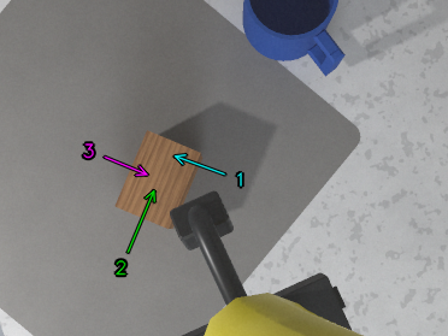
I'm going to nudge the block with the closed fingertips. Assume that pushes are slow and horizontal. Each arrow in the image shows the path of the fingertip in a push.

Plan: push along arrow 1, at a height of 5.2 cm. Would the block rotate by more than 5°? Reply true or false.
true
